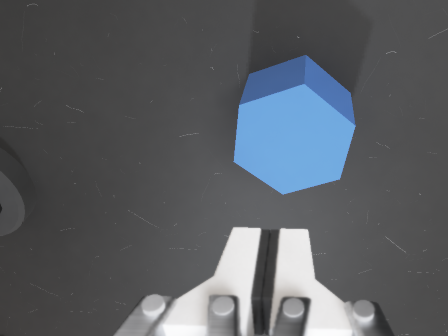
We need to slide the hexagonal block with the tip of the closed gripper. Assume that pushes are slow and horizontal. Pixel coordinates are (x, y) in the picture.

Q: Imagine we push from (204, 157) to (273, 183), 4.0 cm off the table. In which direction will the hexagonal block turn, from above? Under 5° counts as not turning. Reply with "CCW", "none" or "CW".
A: CCW
